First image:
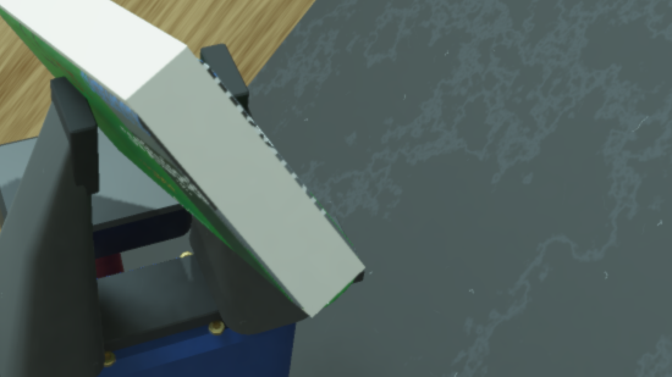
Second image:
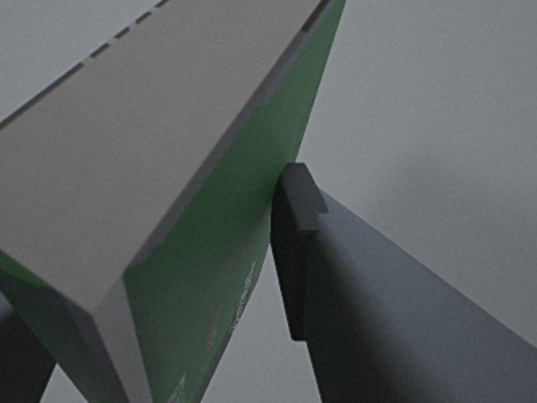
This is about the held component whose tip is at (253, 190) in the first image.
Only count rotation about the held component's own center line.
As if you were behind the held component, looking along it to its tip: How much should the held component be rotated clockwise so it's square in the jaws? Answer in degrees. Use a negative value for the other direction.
-29.5

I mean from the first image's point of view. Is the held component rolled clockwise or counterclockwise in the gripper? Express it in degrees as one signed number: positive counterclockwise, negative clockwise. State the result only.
29.5

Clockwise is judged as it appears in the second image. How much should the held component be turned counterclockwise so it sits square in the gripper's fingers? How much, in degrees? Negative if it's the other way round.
29.5
